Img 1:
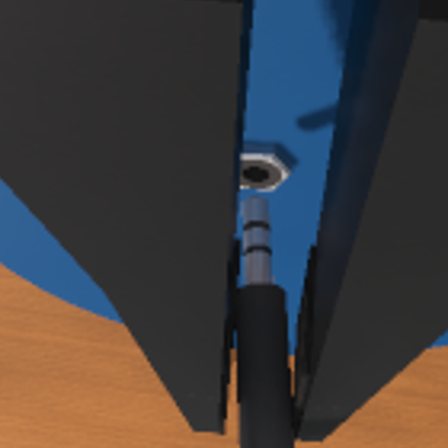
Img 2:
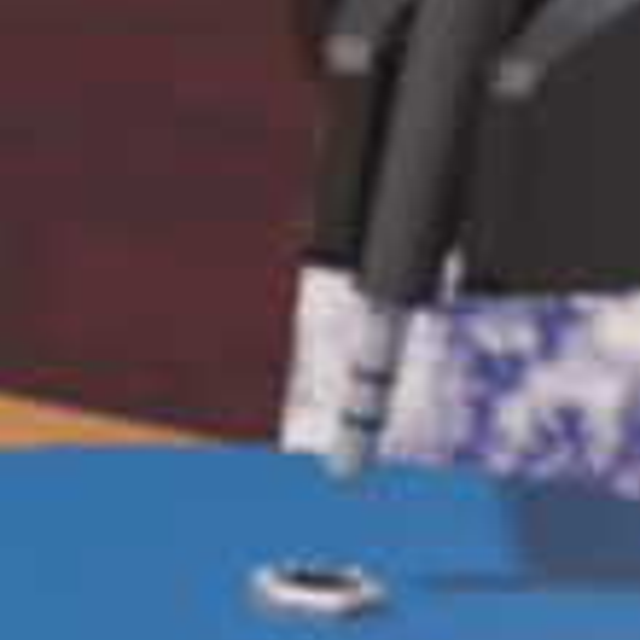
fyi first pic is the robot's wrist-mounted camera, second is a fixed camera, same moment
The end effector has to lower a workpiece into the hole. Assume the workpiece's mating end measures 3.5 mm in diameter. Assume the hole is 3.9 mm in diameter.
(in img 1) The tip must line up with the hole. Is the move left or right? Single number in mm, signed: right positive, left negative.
-0.2
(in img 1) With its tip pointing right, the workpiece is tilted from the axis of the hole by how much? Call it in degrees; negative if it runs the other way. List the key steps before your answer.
Tip at (255, 199)
30 mm back along its center line: (265, 413)
If it were straight, that would be at (236, 413)
The difference has a component of 28.9 px right
At about 8.34 px/mm, that's 28.9 / 8.34 = 3.5 mm
Its rear end leans asin(3.5 / 30) = 7° that way, so its tip points left
=> -7
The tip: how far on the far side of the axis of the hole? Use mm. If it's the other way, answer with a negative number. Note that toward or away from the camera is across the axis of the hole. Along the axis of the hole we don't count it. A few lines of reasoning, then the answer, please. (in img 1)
Img 1: tip at (255, 199), hole at (255, 174)
Img 2: tip at (347, 478), hole at (317, 580)
Let g be the gap along the axis, d the offset away from img 1's camera, and s the offset to the right in img 1
s ≈ 0.2 mm
In img 1 it looks 3.3 mm out along the axis: 0.84 g + 0.54 d = 3.3
In img 2 it looks 7.6 mm out along the axis: 0.96 g - 0.27 d - 0.06 s = 7.6
Solving: g = 6.7 mm, d = -4.3 mm
=> -4.3
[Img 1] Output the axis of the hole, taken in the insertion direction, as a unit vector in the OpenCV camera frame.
[0.08, -0.90, 0.43]
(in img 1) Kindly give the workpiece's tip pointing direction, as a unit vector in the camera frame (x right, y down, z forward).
[-0.04, -0.90, 0.43]
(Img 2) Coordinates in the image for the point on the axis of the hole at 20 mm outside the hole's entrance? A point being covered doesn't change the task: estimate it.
(352, 313)
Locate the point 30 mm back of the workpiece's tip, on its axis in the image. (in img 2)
(448, 81)
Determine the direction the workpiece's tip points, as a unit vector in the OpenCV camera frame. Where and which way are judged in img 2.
[-0.17, 0.87, 0.46]
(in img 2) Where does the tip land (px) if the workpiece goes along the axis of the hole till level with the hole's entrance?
(336, 566)
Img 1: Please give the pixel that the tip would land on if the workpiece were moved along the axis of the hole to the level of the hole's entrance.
(259, 156)
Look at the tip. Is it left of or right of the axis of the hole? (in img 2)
right
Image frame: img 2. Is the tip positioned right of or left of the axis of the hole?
right
